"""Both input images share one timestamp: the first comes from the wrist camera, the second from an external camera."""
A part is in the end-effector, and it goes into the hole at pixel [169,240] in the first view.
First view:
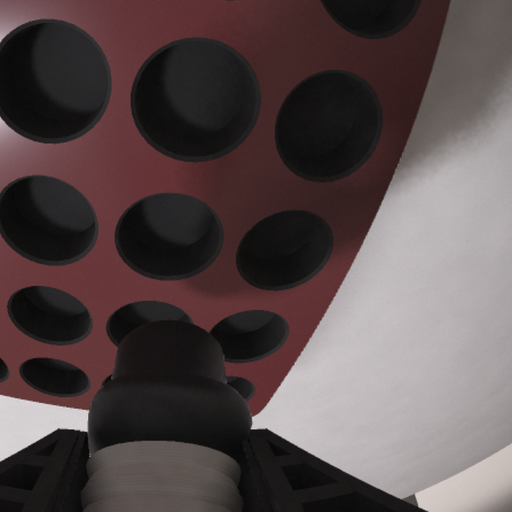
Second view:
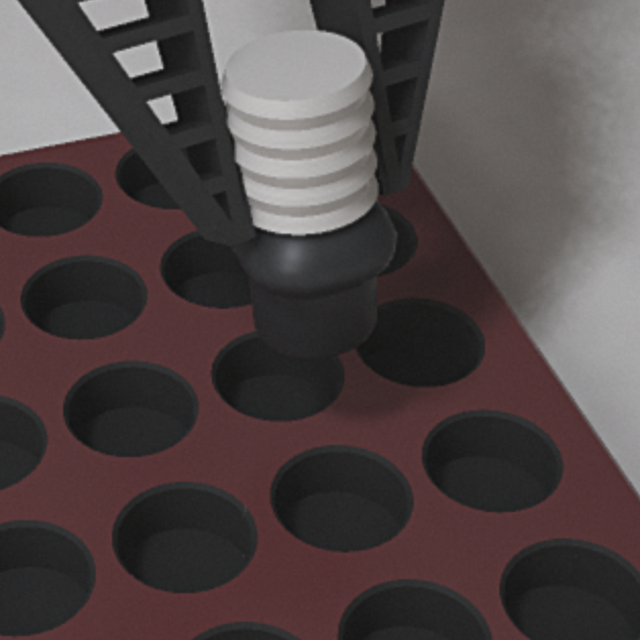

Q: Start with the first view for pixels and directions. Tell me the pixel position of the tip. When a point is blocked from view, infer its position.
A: (170, 356)
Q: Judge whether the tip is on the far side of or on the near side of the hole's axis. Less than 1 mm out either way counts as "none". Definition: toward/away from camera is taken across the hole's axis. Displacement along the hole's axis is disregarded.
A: Far side
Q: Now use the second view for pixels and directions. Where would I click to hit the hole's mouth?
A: (277, 373)
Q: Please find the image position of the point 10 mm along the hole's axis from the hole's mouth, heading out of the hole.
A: (279, 340)
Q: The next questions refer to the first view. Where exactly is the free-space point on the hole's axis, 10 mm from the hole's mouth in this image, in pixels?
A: (169, 264)
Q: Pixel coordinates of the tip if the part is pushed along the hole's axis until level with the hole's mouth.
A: (168, 280)
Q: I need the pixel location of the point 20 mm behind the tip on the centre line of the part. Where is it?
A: (166, 426)
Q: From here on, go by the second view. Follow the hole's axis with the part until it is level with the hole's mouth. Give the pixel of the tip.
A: (310, 415)
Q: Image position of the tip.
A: (315, 321)
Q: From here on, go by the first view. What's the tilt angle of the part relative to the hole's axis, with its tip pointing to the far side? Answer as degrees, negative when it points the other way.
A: 7
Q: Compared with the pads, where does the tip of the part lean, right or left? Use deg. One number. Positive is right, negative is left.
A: 3
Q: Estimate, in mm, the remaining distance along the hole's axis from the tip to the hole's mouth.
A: 27.5 mm
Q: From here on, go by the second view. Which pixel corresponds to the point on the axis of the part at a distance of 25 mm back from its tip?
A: (307, 222)
